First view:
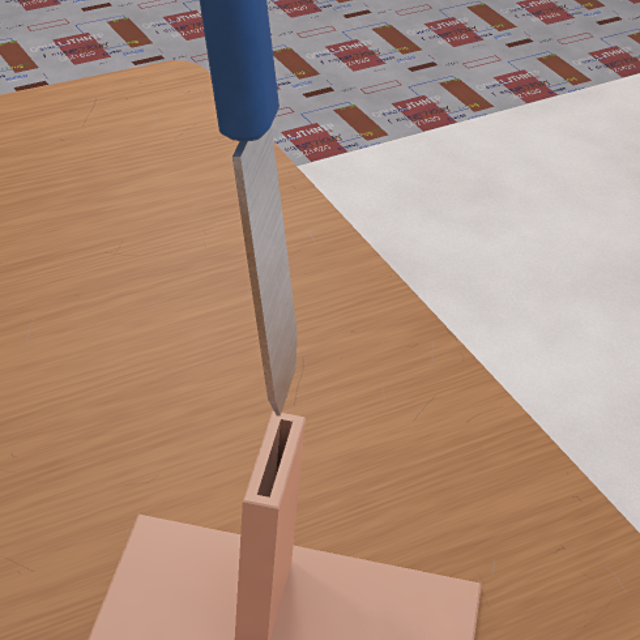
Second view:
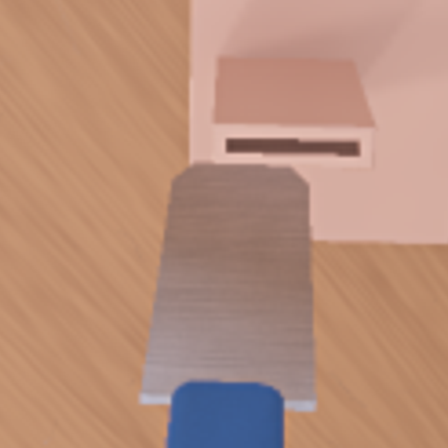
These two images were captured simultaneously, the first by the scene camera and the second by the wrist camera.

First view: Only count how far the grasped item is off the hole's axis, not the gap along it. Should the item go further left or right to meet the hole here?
left
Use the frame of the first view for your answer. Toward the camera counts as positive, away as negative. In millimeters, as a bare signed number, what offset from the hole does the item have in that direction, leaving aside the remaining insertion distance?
-10
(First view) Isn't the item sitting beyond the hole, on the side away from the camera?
Yes
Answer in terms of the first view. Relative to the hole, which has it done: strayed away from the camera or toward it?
away
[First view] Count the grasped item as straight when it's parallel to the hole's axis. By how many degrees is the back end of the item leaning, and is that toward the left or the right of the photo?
10°, toward the left.
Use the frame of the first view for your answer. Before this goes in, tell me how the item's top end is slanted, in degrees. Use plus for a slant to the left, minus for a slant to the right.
+10°
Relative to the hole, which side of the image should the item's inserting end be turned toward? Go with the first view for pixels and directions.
Left
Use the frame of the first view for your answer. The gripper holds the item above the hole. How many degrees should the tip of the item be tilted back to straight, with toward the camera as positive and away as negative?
-3°
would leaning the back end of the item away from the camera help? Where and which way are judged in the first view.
no
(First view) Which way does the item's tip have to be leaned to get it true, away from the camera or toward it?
Away
